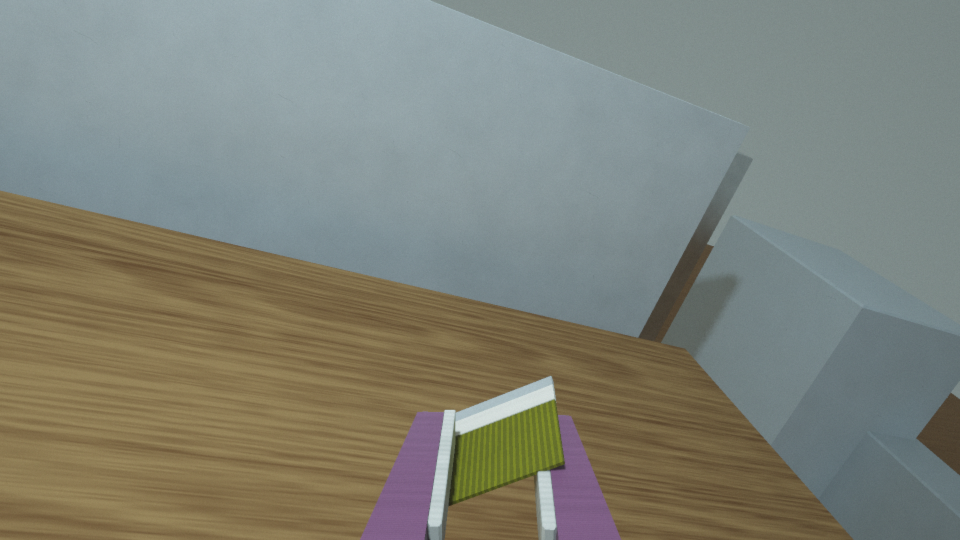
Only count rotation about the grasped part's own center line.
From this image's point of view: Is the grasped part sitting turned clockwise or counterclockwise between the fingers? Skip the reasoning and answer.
counterclockwise

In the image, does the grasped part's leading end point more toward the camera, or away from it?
away

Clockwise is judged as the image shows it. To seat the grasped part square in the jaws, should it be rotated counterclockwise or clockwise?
clockwise

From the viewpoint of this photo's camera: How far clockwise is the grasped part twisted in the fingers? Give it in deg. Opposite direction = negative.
-25
